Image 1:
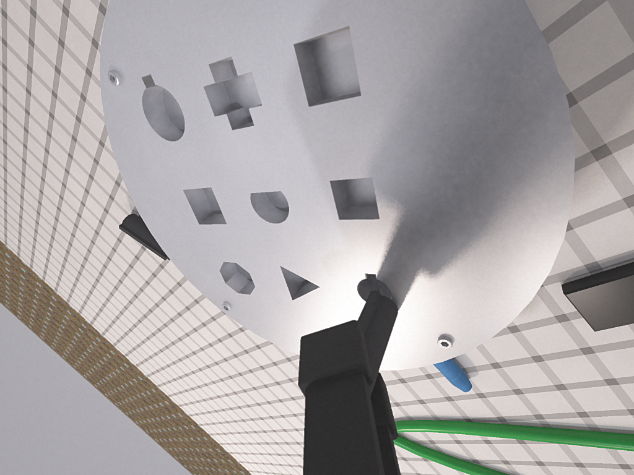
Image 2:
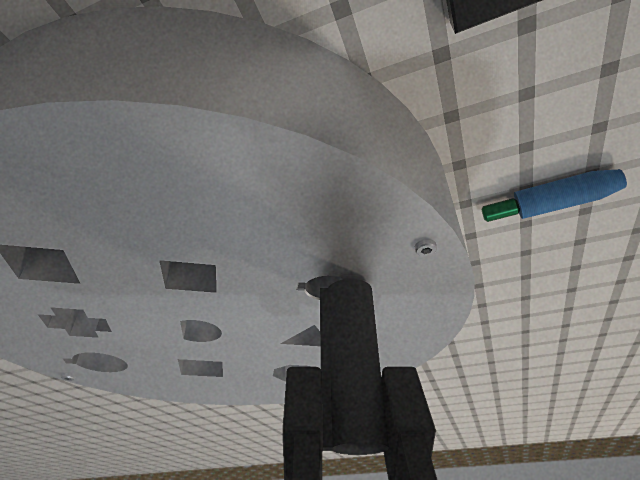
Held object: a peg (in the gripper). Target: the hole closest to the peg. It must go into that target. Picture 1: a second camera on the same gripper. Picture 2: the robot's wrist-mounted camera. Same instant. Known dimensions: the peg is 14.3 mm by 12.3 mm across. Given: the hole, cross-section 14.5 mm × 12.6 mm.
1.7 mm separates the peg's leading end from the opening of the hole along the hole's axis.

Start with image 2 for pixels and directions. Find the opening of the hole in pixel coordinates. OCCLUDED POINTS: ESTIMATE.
(327, 288)

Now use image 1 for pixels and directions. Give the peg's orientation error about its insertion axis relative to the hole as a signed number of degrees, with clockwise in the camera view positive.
-8.9°

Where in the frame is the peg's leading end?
(381, 307)

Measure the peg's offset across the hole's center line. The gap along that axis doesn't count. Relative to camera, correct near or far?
Near

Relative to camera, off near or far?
Far

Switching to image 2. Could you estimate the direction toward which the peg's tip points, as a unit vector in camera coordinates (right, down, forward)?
[0.00, -0.78, 0.63]

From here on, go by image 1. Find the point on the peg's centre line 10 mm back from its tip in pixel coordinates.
(373, 327)

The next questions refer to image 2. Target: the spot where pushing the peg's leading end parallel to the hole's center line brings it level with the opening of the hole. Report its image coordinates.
(349, 285)

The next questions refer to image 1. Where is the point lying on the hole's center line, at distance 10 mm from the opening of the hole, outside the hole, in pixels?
(365, 311)

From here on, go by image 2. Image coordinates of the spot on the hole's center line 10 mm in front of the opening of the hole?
(328, 321)

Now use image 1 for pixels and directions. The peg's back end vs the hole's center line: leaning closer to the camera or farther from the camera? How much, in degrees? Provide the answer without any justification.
0.0 deg

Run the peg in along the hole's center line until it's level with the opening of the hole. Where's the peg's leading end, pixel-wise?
(382, 304)

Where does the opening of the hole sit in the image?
(374, 292)

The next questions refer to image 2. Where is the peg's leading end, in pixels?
(349, 290)

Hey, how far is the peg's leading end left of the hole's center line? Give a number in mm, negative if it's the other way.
-6.0

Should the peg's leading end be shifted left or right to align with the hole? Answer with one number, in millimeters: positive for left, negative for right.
+6.0
